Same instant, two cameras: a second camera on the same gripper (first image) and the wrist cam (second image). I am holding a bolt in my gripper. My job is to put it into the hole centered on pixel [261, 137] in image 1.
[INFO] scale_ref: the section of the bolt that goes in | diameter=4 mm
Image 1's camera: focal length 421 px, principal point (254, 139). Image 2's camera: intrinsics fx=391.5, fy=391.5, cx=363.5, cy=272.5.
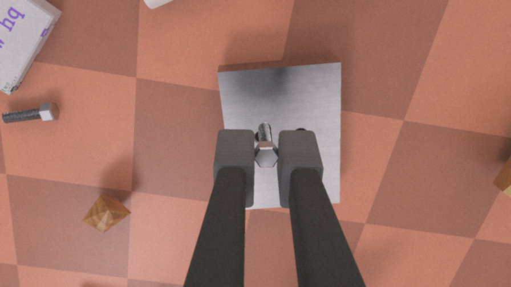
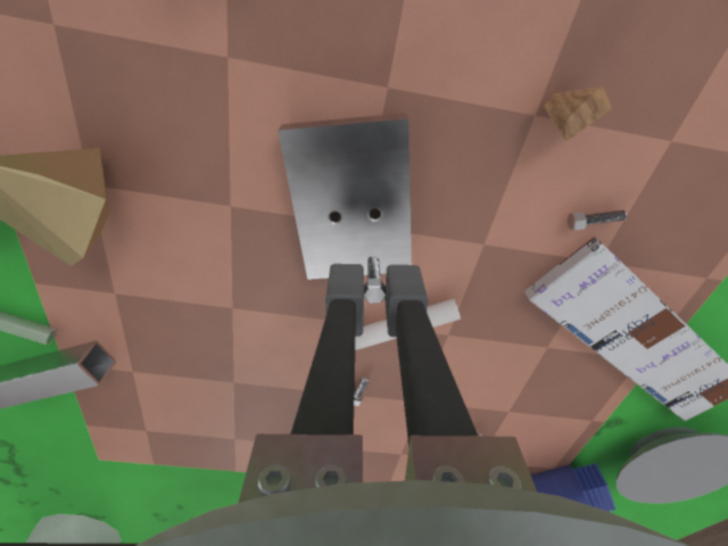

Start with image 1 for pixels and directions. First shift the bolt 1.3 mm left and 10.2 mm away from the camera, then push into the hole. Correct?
Yes. It's already straight, so go ahead.
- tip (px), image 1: (264, 127)
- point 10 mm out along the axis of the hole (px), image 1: (261, 151)
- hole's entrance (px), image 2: (375, 214)
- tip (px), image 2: (373, 260)
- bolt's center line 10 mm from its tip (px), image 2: (373, 277)
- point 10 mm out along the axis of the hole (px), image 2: (375, 227)
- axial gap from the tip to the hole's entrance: 13.1 mm
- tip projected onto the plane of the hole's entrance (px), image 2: (372, 240)
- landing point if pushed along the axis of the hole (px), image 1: (263, 110)
